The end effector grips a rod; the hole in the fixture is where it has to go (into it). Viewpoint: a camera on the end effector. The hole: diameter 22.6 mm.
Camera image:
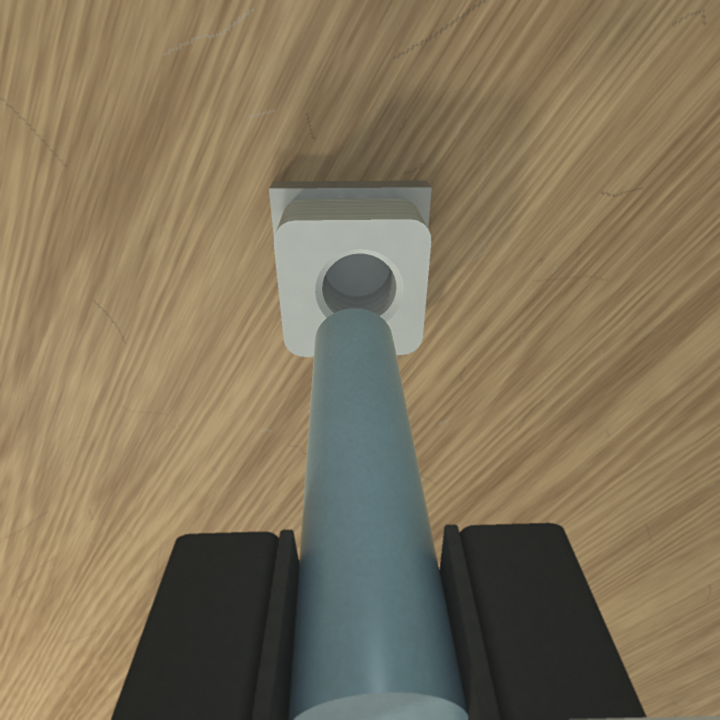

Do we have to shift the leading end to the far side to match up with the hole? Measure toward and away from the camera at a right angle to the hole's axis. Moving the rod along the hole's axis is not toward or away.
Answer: Yes
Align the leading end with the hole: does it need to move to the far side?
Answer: Yes
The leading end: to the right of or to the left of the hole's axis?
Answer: Left
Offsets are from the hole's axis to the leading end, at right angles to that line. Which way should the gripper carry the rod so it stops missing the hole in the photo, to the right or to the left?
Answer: It should carry it to the right.
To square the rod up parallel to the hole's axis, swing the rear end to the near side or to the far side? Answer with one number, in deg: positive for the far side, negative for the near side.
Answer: -1
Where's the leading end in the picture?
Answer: (354, 343)
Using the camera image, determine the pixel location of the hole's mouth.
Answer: (359, 292)
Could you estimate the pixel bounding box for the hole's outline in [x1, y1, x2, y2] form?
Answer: [322, 256, 397, 324]
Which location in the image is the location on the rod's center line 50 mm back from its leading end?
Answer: (365, 529)
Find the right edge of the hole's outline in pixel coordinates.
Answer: (397, 289)
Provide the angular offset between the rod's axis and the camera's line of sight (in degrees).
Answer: 32°
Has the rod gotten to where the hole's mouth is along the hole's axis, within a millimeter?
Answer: No
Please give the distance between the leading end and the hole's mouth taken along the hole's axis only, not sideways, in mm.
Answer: 34.7 mm
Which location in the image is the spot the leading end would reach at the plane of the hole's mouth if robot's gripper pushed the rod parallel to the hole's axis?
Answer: (350, 282)
